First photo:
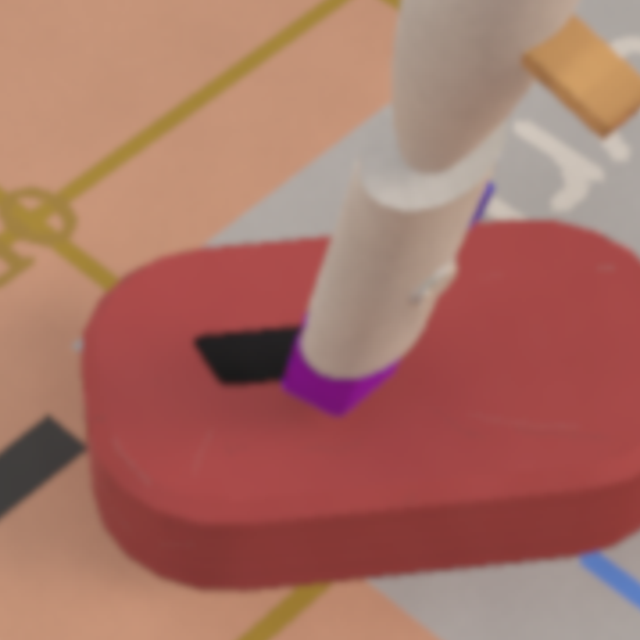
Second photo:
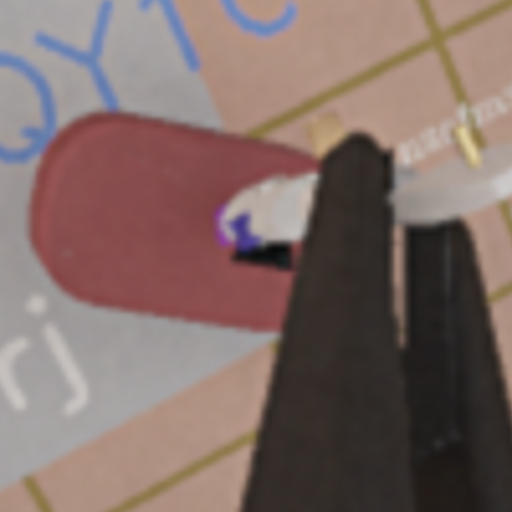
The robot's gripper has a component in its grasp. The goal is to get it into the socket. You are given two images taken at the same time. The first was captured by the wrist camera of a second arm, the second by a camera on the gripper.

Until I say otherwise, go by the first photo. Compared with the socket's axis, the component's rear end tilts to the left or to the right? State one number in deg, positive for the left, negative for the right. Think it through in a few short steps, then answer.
Leading end at (345, 373)
30 mm back along its center line: (430, 152)
If it were straight, that would be at (370, 52)
The difference has a component of 62.6 px to the right
At about 17.26 px/mm, that's 62.6 / 17.26 = 3.6 mm
Its rear end leans asin(3.6 / 30) = 7° that way, so its leading end points to the left
Answer: -7
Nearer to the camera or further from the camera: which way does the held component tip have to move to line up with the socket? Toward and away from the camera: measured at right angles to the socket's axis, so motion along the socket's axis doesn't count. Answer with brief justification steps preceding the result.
The first photo: leading end at (345, 373), socket at (259, 356)
The second photo: leading end at (241, 216), socket at (265, 249)
Let g be the gap along the axis, d the offset away from the first photo's camera, and s the offset to the right in the first photo
s ≈ 6.2 mm
In the first photo it looks -1.1 mm out along the axis: 0.63 g + 0.77 d - 0.02 s = -1.1
In the second photo it looks -1.4 mm across the axis (down is positive): 0.96 d + 0.27 s = -1.4
Solving: g = 2.4 mm, d = -3.2 mm
Answer: Further
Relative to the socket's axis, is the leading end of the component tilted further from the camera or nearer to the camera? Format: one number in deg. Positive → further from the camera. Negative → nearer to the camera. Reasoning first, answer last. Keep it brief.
Leading end at (345, 373)
30 mm back along its center line: (430, 152)
If it were straight, that would be at (370, 52)
The difference has a component of 84.4 px nearer to the camera
At about 12.23 px/mm, that's 84.4 / 12.23 = 6.9 mm
Its rear end leans asin(6.9 / 30) = 13° that way, so its leading end points further from the camera
Answer: 13
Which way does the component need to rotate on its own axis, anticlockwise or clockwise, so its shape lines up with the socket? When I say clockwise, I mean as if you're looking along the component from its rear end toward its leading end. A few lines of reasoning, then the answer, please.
Across its leading end, its midline runs from (322, 351) to (367, 396)
Matched to the socket, that would run from (341, 344) to (349, 403)
So it's rolled about 37° anticlockwise
Answer: Clockwise
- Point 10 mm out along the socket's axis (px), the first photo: (261, 263)
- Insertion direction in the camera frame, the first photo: [0.00, 0.58, 0.81]
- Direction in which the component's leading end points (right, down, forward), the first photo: [-0.10, 0.37, 0.92]
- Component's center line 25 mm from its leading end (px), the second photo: (298, 207)
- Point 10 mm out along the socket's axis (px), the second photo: (289, 267)
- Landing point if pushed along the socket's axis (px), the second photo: (235, 212)
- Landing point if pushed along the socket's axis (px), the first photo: (343, 395)
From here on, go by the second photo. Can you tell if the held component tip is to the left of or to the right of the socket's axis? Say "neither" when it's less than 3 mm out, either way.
Left
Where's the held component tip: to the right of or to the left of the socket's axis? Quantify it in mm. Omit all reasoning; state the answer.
4.2 mm left
